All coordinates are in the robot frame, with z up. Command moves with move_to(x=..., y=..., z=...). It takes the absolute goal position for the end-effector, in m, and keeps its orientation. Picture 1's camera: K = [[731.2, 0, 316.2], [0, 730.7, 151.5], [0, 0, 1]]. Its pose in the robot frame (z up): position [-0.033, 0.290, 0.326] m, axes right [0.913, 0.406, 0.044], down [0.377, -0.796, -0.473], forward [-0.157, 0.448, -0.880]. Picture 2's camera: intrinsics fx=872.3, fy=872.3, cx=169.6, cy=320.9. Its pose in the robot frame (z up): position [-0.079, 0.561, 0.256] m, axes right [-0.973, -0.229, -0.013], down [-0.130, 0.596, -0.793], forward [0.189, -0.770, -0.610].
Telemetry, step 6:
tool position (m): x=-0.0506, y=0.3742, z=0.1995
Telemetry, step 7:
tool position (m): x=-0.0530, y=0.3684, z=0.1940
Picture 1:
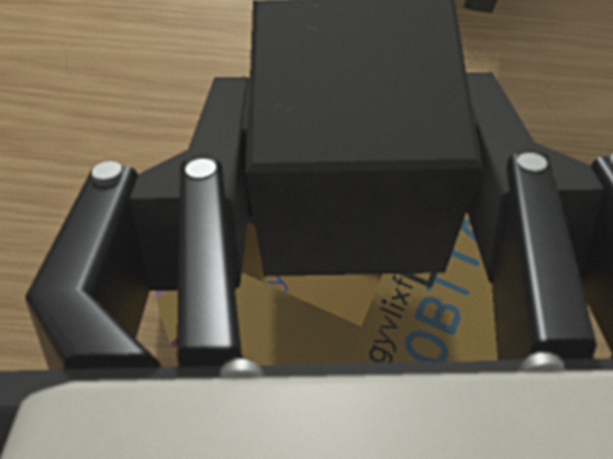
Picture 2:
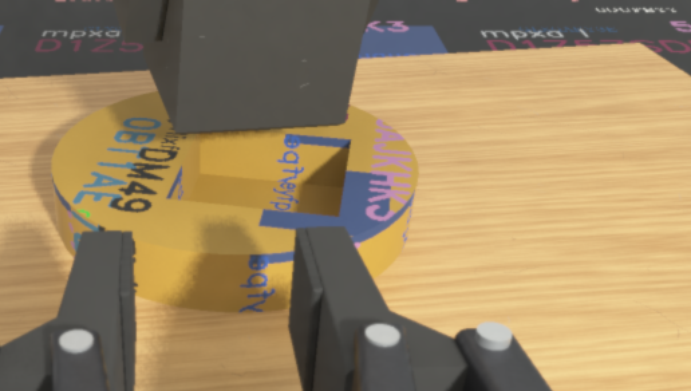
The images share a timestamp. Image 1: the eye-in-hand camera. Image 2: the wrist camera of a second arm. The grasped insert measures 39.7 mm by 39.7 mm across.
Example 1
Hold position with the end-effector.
move_to(x=-0.0530, y=0.3684, z=0.1940)
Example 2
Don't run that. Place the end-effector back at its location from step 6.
move_to(x=-0.0506, y=0.3742, z=0.1995)
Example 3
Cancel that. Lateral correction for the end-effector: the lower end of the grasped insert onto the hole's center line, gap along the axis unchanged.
move_to(x=-0.0601, y=0.3678, z=0.1940)
